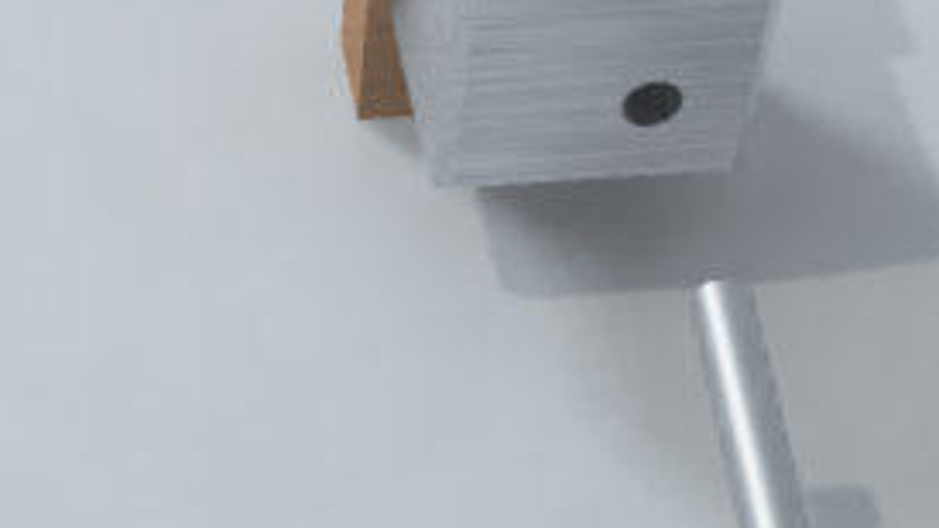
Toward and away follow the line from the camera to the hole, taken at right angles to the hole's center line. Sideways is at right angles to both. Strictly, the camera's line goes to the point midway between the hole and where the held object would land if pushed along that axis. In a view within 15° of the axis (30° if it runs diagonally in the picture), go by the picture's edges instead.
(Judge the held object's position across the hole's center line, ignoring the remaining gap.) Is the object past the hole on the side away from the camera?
No
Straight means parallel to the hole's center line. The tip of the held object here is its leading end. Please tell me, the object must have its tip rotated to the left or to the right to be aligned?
To the left.
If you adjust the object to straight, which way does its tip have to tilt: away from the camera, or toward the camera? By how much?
Toward the camera, 2 degrees
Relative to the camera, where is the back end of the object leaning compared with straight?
Toward the camera
